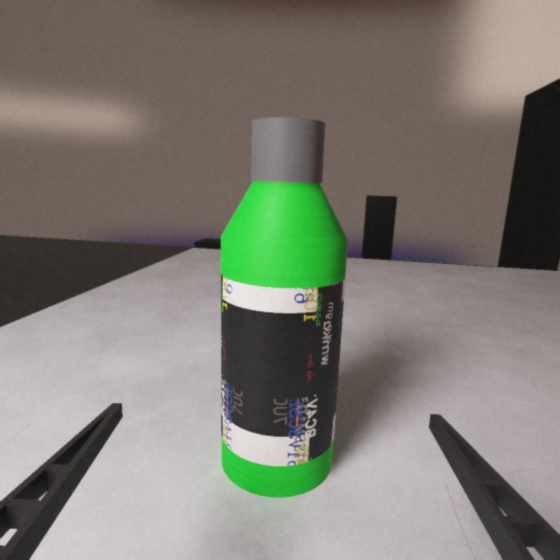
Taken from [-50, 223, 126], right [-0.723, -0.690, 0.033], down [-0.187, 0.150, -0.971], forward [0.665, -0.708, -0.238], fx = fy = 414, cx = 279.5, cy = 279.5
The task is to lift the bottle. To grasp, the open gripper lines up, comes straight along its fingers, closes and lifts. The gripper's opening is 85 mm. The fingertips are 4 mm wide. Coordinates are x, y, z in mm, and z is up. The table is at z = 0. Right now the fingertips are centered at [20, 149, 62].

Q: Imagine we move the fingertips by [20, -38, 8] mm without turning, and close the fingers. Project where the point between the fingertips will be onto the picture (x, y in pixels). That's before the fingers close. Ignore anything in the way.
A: [310, 334]

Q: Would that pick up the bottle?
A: No

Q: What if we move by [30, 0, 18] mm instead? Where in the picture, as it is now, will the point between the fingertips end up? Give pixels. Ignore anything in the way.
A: [208, 324]

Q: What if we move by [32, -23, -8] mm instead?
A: [255, 374]

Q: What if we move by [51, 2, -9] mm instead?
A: [170, 381]

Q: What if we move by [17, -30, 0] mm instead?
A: [299, 364]
